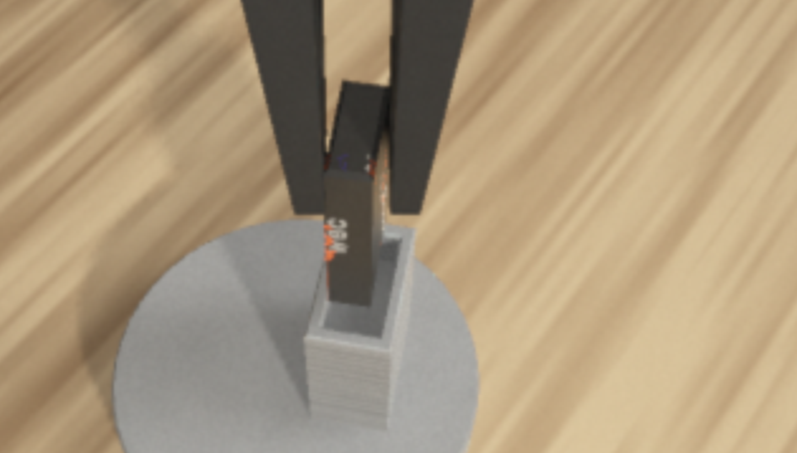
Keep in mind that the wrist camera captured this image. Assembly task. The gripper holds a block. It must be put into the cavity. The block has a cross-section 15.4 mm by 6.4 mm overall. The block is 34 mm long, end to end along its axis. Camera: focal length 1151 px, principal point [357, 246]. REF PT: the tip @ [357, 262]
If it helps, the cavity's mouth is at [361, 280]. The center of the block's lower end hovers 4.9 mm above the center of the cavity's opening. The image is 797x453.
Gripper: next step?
Turn the block 2.2 degrees clockwise, as seen from its top. Then guide it straight in.
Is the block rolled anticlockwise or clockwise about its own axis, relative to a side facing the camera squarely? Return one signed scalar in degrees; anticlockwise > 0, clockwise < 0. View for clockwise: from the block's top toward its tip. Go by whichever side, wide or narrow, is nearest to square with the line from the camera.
-8.9
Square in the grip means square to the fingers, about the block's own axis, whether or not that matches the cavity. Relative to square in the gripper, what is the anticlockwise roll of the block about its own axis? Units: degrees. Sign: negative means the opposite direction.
-8.9
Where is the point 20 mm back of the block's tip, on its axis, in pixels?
[357, 187]
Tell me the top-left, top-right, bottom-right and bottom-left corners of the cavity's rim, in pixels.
[345, 228], [399, 237], [378, 335], [322, 325]
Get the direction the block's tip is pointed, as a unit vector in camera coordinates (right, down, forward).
[0.00, 0.52, 0.86]
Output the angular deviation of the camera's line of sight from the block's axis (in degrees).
30.3 degrees
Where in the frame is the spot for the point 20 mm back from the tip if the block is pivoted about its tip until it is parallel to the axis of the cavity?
[357, 187]
